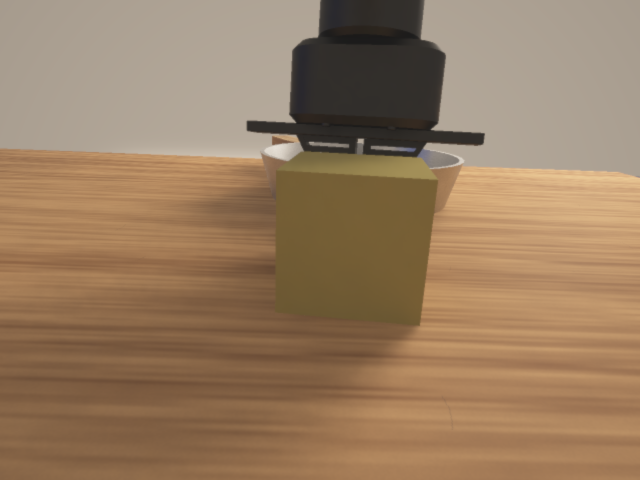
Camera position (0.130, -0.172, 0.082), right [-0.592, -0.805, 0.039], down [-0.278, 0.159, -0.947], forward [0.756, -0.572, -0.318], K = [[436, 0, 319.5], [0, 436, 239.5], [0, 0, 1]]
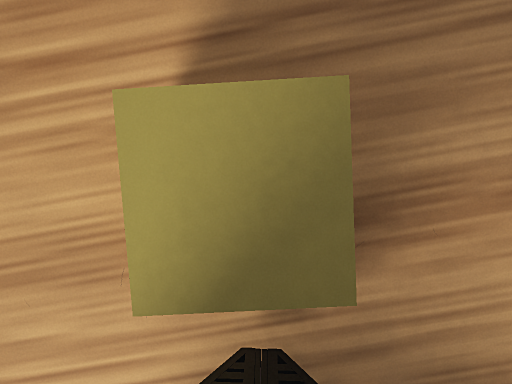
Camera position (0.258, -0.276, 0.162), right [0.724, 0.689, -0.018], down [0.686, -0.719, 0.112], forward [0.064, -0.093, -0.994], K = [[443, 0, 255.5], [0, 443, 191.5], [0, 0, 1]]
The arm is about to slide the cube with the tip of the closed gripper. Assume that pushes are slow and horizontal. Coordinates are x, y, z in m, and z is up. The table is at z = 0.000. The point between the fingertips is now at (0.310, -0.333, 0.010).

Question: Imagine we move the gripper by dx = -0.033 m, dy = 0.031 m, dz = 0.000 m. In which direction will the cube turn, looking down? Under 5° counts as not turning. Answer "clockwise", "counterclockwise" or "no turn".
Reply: no turn

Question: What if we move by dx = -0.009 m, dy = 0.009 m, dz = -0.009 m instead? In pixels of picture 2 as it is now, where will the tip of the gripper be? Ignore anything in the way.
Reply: (260, 313)
